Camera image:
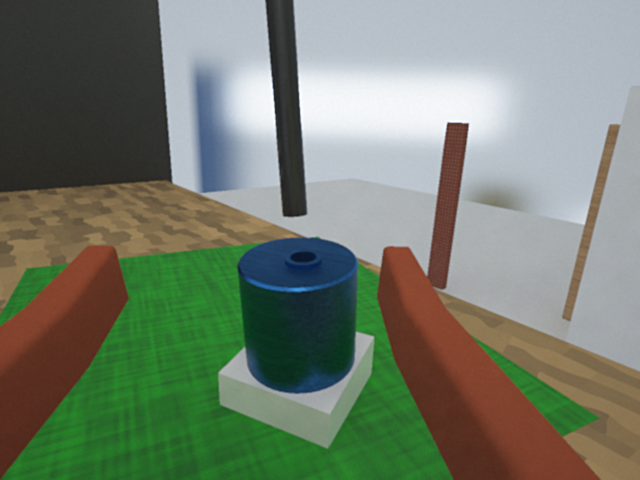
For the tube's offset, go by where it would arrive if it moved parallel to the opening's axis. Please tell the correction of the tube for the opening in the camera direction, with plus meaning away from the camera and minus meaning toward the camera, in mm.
-4.8 mm
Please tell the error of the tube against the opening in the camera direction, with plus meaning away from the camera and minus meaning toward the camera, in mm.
+4.8 mm
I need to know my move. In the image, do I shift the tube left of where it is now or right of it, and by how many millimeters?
Right of it, 2.9 mm
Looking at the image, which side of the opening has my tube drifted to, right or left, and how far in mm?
Left, 2.9 mm
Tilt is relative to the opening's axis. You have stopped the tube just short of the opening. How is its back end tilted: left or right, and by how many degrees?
Left, 2°
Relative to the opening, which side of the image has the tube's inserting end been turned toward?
Right
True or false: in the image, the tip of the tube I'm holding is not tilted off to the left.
True
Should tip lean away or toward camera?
away
